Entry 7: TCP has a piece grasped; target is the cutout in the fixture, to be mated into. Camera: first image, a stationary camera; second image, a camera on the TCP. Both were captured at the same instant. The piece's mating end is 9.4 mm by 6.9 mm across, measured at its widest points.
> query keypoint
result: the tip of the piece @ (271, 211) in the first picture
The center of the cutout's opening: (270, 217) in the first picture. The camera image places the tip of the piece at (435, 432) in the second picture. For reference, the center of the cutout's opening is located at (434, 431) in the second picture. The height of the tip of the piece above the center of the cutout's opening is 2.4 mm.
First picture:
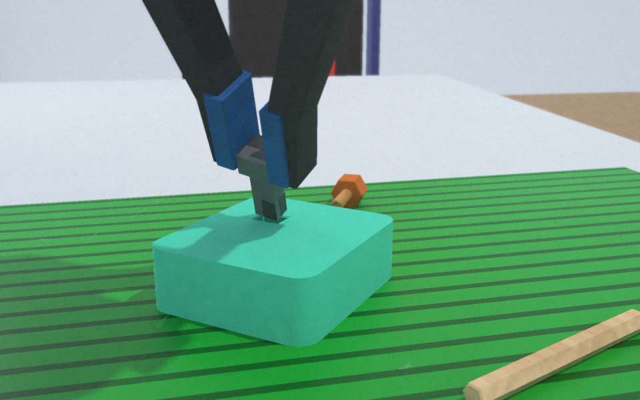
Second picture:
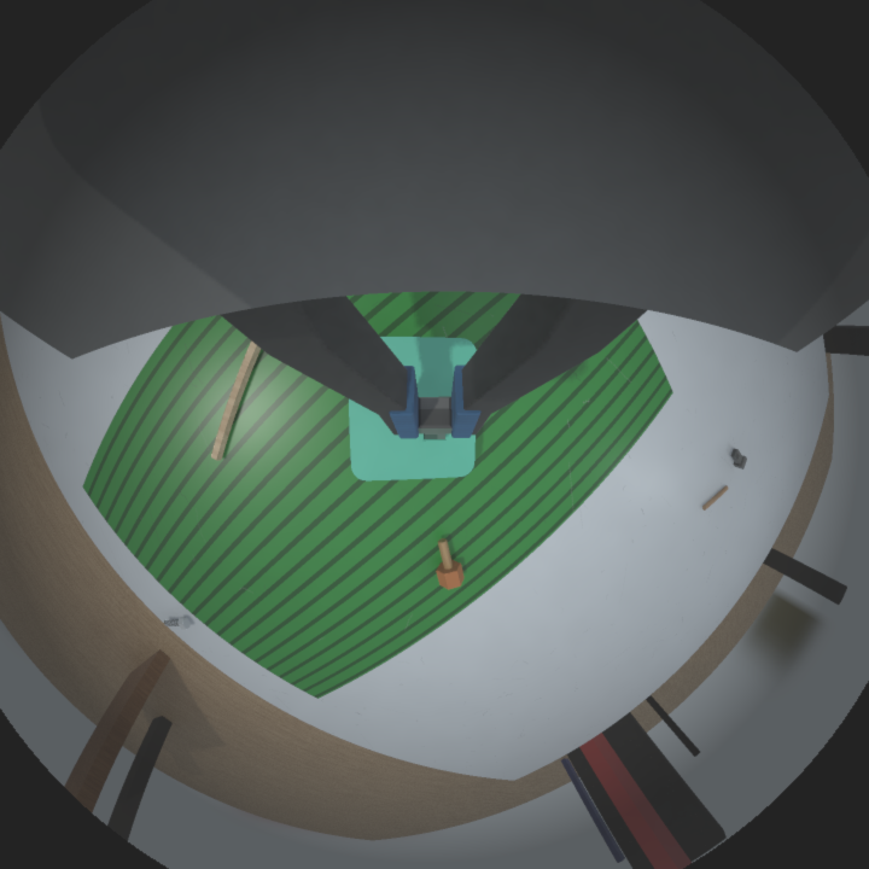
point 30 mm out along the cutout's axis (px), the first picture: (268, 137)
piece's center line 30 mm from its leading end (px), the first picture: (262, 148)
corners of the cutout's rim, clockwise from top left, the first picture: (252, 218), (264, 212), (288, 216), (277, 223)
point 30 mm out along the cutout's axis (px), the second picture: (447, 443)
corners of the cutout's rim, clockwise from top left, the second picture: (423, 423), (445, 422), (445, 439), (423, 439)
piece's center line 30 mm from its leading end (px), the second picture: (434, 411)
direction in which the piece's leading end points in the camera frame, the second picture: [0.03, 0.28, 0.96]
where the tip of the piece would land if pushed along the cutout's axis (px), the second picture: (434, 431)
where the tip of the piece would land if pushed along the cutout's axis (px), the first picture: (271, 217)
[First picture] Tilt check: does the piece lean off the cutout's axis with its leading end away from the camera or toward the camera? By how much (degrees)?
away, 27 degrees
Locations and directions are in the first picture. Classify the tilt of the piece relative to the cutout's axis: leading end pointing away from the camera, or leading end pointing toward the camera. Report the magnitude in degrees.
away, 27 degrees
